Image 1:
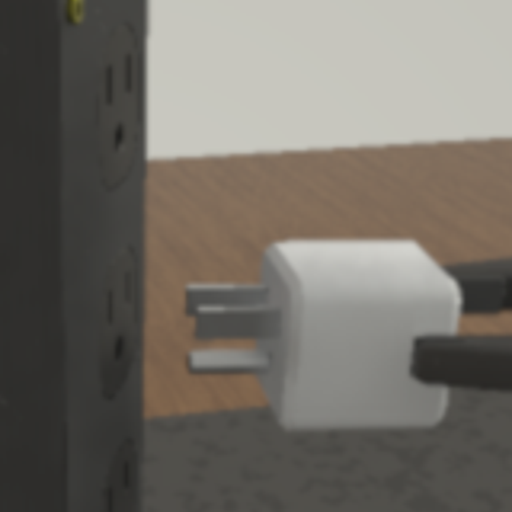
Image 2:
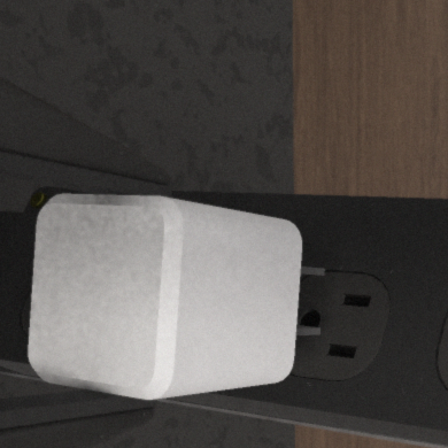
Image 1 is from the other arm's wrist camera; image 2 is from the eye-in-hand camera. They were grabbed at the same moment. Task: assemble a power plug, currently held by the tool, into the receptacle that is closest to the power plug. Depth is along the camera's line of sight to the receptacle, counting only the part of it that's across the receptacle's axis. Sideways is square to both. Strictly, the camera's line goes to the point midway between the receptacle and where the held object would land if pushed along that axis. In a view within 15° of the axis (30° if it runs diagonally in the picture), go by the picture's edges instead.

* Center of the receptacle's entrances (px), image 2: [329, 323]
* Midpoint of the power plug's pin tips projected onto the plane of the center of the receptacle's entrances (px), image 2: [325, 322]
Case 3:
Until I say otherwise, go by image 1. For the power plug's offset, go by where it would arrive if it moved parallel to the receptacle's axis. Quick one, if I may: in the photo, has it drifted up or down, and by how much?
Down, 1.2 mm
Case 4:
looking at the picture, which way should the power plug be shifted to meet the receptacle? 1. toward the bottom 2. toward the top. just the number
2
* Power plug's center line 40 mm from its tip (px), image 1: [384, 333]
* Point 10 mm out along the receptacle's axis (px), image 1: [166, 327]
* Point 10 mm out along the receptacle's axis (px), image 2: [307, 307]
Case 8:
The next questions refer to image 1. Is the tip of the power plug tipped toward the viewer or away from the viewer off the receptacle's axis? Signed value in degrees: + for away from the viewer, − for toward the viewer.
-21
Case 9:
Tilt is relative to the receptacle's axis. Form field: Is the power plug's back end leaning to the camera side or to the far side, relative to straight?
The back end leans 21° to the far side.
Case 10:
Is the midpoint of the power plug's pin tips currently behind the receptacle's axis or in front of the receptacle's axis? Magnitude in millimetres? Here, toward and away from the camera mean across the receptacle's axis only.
Behind, 0.4 mm
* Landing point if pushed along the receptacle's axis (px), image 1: [119, 328]
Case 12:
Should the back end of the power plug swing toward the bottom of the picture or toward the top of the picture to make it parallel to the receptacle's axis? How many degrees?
Down, 7°
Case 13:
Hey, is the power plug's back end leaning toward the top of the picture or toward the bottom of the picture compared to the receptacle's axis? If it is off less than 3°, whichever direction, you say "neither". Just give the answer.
Up
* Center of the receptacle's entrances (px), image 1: [119, 322]
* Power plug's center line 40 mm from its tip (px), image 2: [141, 294]
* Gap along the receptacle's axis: 14.6 mm
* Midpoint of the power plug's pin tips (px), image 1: [188, 336]
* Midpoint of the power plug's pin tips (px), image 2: [292, 298]
